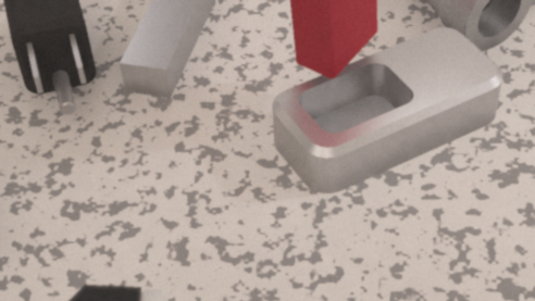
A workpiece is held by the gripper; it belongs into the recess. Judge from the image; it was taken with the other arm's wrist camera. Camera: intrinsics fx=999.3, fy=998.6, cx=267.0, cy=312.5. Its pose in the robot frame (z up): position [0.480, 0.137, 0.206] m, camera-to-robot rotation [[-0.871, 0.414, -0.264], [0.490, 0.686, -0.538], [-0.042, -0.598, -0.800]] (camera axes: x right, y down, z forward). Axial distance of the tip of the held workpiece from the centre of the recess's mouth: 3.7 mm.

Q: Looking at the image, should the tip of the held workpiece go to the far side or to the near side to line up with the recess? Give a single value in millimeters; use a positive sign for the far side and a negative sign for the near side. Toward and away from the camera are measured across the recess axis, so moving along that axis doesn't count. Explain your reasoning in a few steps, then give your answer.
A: Bottom at (337, 46), recess at (355, 97)
Gap along the axis ≈ 3.7 mm
Pushed straight in, it lands at (336, 56)
Its miss has a component of 40.0 px to the far side
Scale that way ≈ 2.3 px/mm
Offset = 40.0 / 2.3 = 17.4 mm
Final answer: -17.4
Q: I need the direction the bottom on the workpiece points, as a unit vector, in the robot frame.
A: [-0.09, -0.04, -1.00]
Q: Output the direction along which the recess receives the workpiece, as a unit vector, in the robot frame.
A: [0.00, 0.00, -1.00]
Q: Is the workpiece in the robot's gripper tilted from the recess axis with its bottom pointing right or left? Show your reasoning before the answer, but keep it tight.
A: Bottom at (337, 46)
10 mm back along its center line: (335, 19)
If it were straight, that would be at (337, 18)
The difference has a component of 1.9 px left
At about 3.56 px/mm, that's 1.9 / 3.56 = 0.5 mm
Its tail end leans asin(0.5 / 10) = 3° that way, so its bottom points right
Final answer: Right
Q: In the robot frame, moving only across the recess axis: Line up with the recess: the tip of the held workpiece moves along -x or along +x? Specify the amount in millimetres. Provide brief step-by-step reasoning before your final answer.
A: Move right ≈ 5.7 mm, along [-0.84, 0.55, 0.00]
Move to the far side ≈ -17.4 mm, along [-0.55, -0.84, 0.00]
x: 5.7 × -0.84 + -17.4 × -0.55 = 4.8 mm
Final answer: 4.8 mm +x
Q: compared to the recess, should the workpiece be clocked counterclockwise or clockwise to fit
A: clockwise
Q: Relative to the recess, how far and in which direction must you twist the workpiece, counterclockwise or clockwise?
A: Twist it 24° clockwise.
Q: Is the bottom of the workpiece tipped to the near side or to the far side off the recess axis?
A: Far side
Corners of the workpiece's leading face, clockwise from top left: (340, 14), (379, 30), (333, 80), (294, 63)
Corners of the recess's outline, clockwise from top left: (292, 95), (380, 59), (419, 98), (329, 137)
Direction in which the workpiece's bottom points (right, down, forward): [0.10, 0.53, 0.84]
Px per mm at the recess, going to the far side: 2.4
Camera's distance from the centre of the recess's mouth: 28.9 cm
